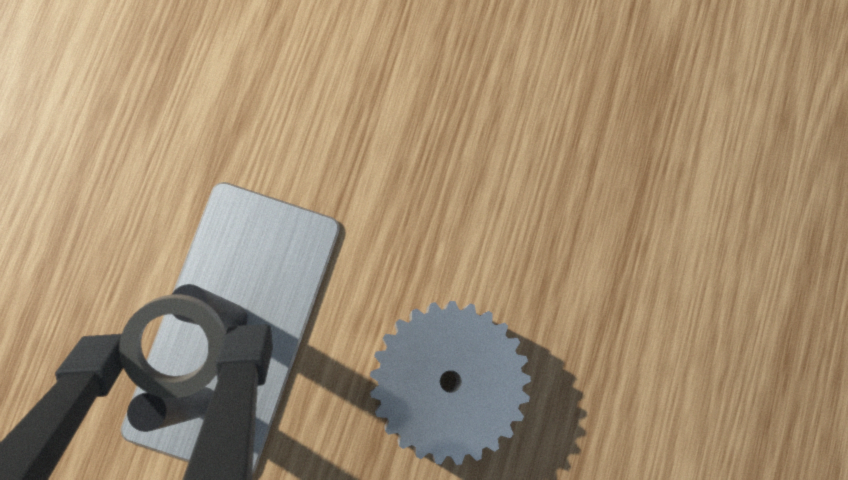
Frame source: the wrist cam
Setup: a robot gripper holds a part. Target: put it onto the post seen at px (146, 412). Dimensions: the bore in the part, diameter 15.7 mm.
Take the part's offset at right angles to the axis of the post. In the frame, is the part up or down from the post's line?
It's up from the line in the frame.
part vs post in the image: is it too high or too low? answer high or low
high
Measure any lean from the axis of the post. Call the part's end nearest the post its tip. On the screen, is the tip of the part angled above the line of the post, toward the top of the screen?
Yes
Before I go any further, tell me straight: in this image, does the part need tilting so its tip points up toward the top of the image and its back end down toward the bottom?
No
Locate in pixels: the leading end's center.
(176, 342)
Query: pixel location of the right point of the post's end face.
(166, 411)
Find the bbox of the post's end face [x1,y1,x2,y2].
[127, 392, 166, 431]
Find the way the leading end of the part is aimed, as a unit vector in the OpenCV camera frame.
[-0.16, -0.08, 0.98]
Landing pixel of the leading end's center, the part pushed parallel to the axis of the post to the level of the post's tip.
(186, 344)
